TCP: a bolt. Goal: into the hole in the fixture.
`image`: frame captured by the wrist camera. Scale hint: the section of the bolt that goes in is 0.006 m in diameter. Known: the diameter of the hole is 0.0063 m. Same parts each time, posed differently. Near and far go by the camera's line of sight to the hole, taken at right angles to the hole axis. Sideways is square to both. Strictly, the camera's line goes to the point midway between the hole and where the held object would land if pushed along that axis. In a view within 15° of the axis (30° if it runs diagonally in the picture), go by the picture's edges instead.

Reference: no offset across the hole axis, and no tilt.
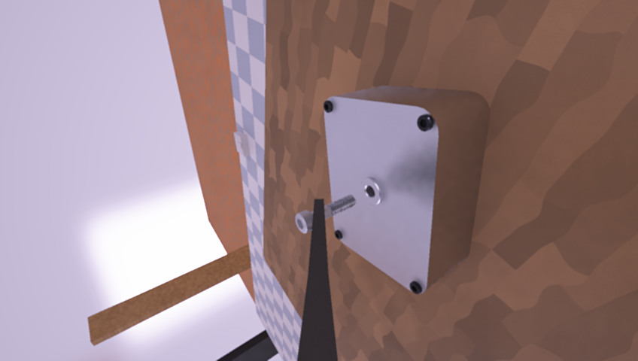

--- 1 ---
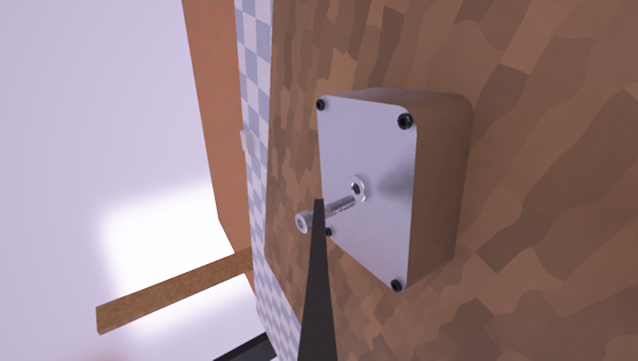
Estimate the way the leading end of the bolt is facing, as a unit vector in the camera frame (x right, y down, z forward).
[0.81, -0.31, 0.50]

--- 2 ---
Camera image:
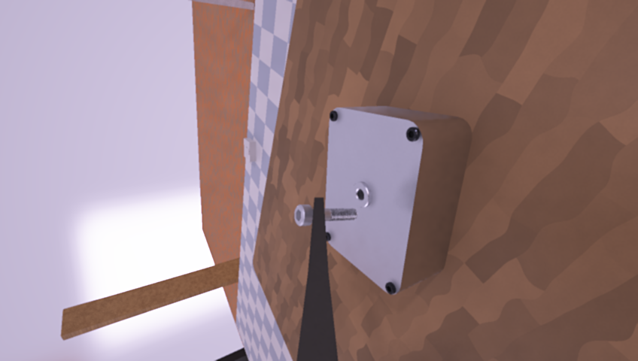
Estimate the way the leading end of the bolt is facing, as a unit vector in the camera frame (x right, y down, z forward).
[0.86, 0.04, 0.51]

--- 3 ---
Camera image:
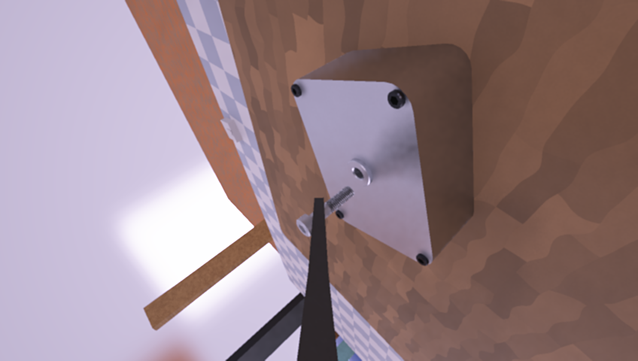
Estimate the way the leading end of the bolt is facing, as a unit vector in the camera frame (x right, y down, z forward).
[0.74, -0.54, 0.40]

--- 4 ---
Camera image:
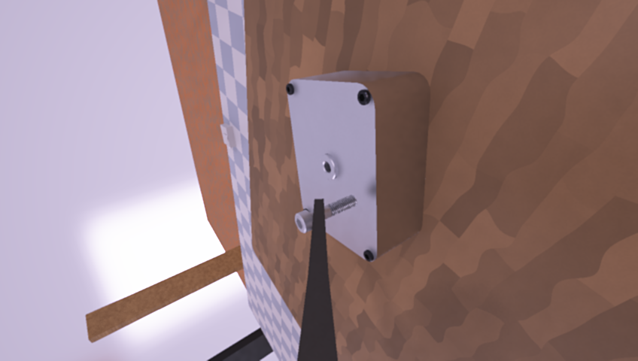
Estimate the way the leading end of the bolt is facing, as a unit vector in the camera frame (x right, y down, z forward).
[0.83, -0.31, 0.46]

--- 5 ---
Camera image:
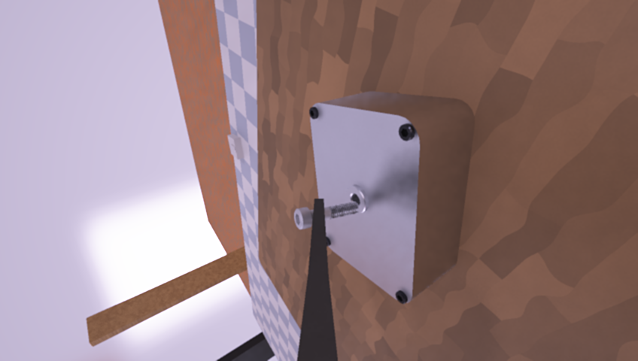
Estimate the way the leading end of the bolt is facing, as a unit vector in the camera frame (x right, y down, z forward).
[0.89, -0.13, 0.43]

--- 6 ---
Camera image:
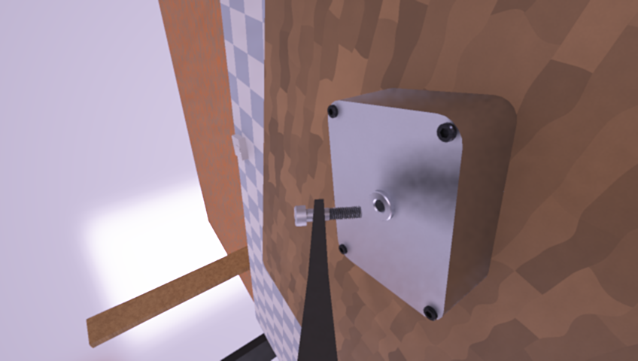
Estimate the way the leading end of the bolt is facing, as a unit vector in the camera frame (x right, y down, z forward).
[0.99, -0.05, 0.12]

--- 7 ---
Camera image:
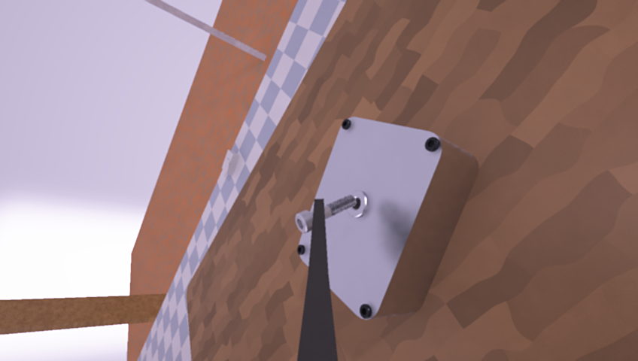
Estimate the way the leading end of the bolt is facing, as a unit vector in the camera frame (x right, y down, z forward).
[0.81, -0.31, 0.50]
